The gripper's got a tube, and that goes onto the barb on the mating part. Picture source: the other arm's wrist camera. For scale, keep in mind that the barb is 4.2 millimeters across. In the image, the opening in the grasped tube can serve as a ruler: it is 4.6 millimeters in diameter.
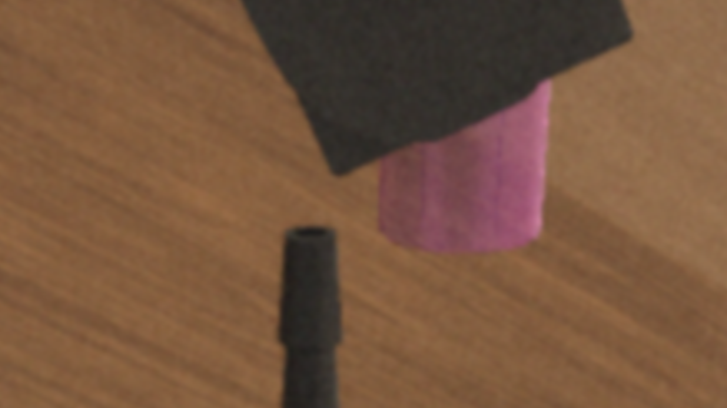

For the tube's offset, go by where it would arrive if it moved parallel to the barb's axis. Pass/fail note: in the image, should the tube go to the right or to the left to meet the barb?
To the left
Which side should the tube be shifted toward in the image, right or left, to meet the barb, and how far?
Left, 9.1 mm
